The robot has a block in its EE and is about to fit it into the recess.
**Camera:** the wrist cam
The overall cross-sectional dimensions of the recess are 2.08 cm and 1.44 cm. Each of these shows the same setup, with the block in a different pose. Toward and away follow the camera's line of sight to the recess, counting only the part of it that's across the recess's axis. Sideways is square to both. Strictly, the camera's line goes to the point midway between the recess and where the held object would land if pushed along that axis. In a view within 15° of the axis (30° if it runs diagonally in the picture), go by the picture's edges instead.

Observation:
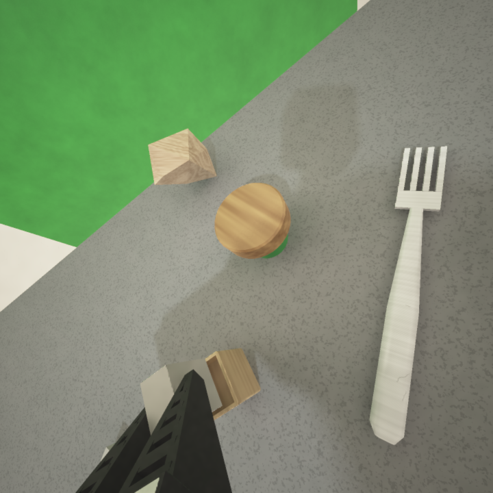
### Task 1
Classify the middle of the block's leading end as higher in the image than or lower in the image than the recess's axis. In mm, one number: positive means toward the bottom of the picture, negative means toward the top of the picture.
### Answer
-0.5
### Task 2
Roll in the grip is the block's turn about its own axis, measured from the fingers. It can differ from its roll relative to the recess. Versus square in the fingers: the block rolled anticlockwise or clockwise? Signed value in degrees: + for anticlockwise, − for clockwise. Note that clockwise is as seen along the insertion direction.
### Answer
0
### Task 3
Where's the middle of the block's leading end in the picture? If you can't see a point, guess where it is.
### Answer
[201, 388]
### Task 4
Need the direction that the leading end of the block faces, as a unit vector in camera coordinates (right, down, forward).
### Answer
[0.41, 0.34, 0.85]

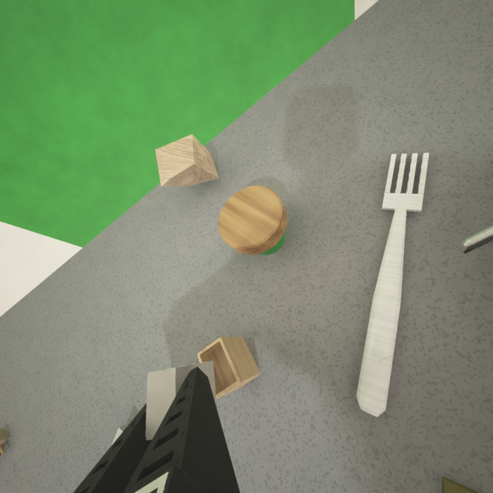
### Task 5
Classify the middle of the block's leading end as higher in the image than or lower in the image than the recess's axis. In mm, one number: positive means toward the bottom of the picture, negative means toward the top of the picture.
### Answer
6.3
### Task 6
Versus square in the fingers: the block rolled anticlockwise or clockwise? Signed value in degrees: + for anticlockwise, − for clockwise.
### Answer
-21
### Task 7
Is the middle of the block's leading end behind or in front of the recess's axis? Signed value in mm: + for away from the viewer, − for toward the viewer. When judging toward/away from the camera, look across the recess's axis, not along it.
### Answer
-2.4
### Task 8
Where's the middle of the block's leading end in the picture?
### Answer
[202, 387]
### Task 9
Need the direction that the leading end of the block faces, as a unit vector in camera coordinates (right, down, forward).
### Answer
[0.41, 0.34, 0.85]

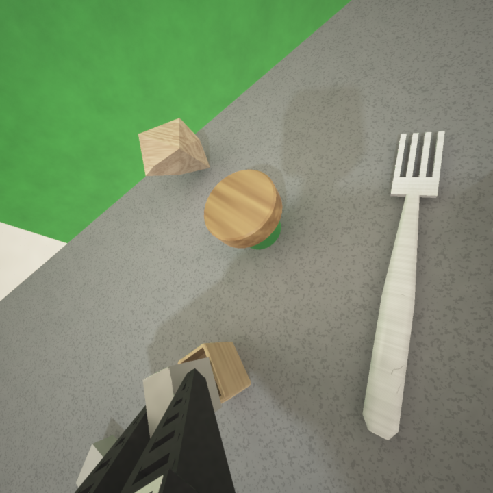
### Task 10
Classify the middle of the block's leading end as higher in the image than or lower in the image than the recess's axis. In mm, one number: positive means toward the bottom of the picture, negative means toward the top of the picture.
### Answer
3.3
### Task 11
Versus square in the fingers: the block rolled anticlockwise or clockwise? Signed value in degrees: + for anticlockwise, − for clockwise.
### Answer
-8
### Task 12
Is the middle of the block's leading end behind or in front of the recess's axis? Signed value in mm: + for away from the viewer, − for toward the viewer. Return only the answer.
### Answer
-1.9
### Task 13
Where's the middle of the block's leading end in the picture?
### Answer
[203, 386]
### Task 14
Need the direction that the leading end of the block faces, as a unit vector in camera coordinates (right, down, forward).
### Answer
[0.43, 0.30, 0.85]

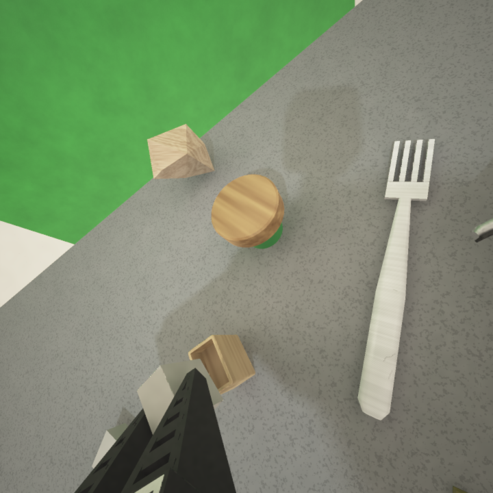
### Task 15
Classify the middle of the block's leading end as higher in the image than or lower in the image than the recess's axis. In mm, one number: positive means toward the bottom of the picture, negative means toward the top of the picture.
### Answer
7.6
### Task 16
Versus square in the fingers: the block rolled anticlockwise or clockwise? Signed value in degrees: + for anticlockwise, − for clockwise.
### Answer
11
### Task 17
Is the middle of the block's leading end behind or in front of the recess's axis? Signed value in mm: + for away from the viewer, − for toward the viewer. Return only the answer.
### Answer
-0.7
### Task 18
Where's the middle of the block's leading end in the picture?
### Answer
[201, 388]
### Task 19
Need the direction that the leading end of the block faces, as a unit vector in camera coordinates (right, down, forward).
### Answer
[0.41, 0.34, 0.85]

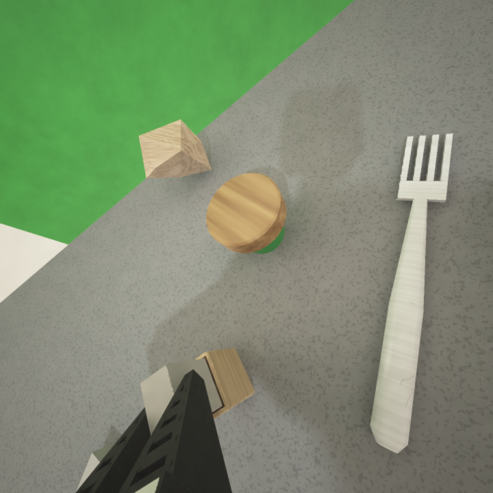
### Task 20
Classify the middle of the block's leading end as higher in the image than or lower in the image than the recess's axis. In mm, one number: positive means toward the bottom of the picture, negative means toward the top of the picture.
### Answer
0.0
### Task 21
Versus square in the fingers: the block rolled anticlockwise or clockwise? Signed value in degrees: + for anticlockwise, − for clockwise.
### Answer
0
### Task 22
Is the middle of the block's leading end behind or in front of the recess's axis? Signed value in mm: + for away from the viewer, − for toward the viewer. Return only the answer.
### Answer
0.0
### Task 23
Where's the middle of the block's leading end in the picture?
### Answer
[201, 388]
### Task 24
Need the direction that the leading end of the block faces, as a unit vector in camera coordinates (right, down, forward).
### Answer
[0.41, 0.34, 0.85]

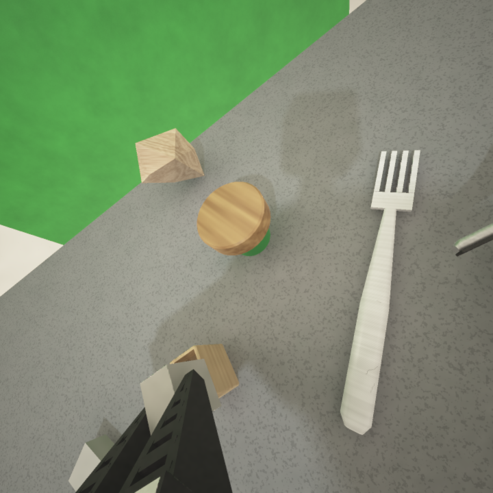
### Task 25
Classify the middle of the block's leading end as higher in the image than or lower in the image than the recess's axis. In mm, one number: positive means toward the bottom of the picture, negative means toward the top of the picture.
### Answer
5.2
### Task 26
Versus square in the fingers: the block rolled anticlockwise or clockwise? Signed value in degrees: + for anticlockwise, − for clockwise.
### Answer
0
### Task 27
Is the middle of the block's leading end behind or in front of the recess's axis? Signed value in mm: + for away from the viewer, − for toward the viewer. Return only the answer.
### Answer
-8.7
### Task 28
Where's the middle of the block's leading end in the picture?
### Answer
[200, 388]
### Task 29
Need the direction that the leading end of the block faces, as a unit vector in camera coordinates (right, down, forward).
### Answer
[0.39, 0.35, 0.85]

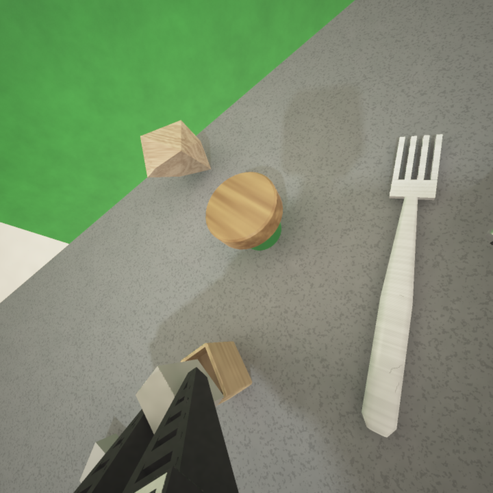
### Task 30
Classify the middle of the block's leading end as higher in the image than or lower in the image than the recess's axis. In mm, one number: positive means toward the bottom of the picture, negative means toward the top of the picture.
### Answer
4.1
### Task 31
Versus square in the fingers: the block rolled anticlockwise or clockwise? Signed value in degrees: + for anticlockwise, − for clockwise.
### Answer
17
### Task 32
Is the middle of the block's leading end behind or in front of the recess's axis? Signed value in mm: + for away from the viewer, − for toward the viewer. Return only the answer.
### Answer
-0.8
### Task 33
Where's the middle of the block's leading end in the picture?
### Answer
[201, 388]
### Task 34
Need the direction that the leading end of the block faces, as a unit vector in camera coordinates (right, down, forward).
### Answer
[0.41, 0.34, 0.85]
